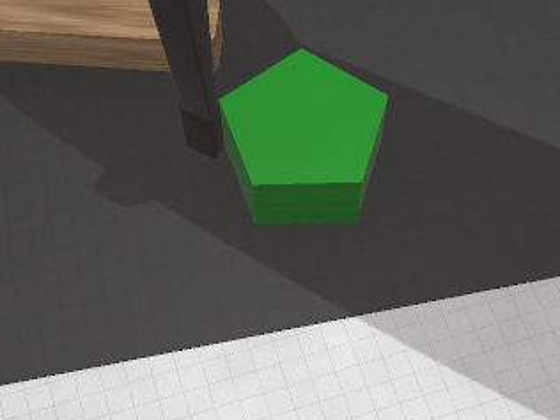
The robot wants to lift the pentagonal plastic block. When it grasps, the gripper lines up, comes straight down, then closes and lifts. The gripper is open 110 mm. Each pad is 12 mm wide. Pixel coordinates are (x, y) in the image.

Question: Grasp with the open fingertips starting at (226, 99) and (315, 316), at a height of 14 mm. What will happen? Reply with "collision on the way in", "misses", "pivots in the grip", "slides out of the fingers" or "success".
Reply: success
